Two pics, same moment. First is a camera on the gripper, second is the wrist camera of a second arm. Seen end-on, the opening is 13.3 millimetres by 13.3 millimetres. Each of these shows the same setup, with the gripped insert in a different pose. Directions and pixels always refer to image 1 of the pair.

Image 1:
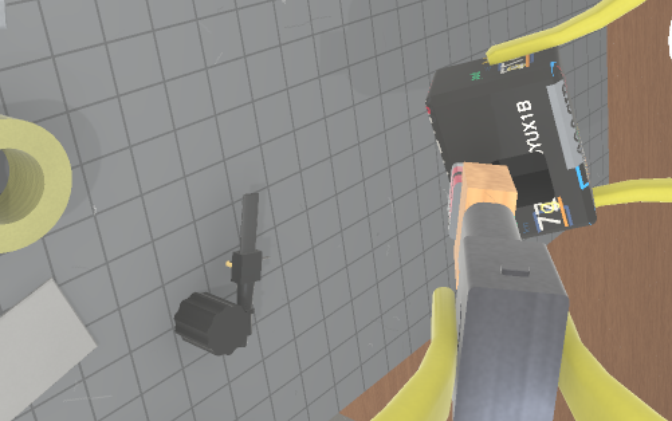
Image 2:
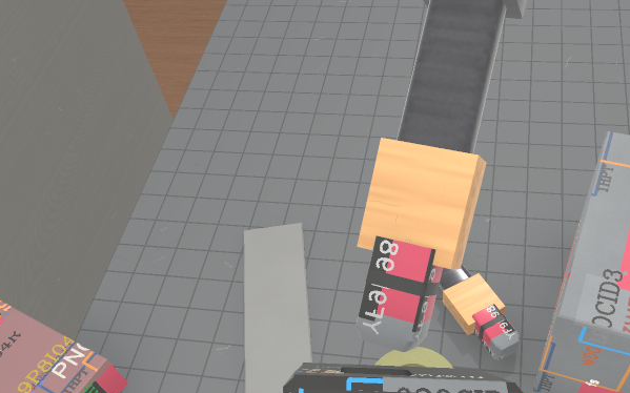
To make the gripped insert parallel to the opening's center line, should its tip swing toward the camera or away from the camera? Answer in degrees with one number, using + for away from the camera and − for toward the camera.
-12

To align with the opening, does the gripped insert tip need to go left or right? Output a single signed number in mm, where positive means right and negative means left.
10.6
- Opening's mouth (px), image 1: (522, 181)
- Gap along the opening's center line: 5.0 mm

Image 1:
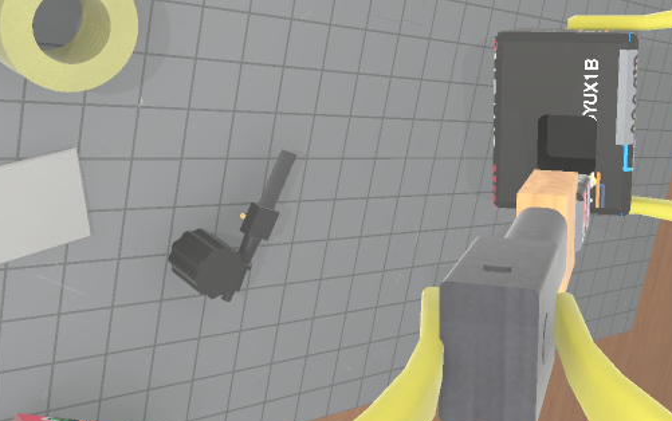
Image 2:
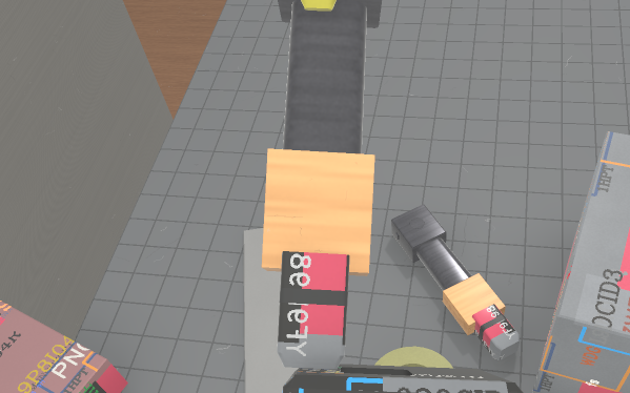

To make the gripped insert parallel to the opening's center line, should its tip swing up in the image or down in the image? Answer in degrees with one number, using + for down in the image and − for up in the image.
-1

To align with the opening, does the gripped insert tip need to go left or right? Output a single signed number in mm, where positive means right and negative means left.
0.3
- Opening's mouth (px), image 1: (566, 144)
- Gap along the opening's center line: 0.4 mm

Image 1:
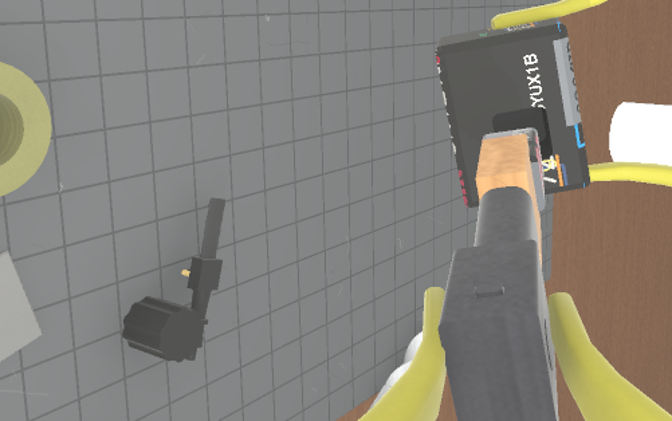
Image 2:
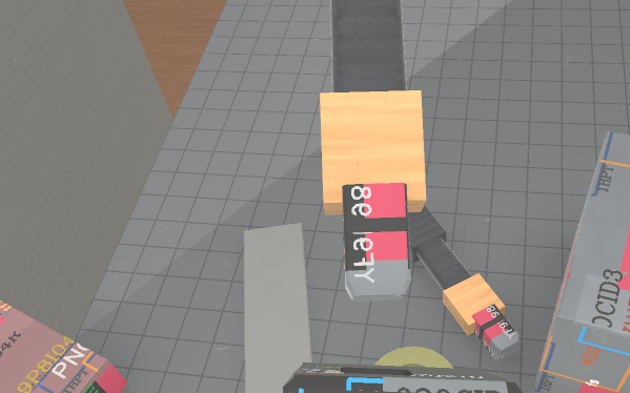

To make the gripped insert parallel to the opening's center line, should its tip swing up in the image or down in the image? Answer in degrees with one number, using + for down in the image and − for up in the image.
5

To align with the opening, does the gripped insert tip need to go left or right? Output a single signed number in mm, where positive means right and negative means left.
3.1
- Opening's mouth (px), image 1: (522, 136)
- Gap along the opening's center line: 14.0 mm
